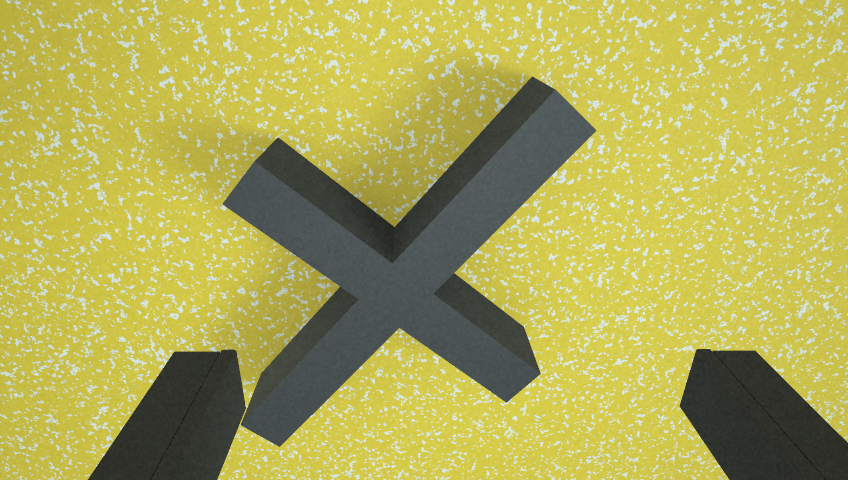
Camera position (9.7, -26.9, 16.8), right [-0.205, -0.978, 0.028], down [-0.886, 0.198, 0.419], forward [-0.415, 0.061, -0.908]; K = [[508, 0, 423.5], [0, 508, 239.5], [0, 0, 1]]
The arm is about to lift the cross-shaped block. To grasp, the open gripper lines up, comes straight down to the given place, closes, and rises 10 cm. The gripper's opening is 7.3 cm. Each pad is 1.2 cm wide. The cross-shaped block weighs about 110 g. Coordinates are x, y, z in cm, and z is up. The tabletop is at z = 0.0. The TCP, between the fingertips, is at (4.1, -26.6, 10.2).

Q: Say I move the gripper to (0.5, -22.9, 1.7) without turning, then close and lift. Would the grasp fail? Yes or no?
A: Yes

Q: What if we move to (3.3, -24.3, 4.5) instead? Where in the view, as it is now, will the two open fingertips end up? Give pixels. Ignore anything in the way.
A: (234, 274) and (500, 275)

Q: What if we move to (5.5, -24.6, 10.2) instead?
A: (80, 330) and (555, 329)
